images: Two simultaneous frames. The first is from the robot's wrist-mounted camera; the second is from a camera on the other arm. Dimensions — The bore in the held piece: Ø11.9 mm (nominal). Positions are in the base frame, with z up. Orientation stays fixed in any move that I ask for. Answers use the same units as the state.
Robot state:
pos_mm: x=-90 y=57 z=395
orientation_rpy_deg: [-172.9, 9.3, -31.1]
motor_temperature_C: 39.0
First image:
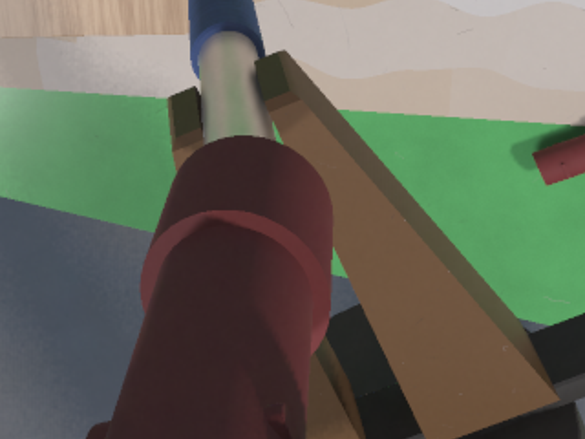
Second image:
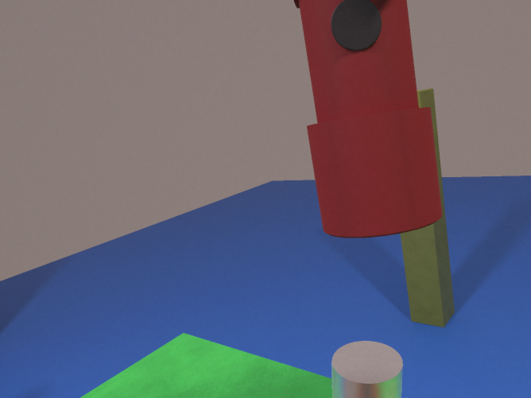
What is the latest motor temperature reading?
39.0 C
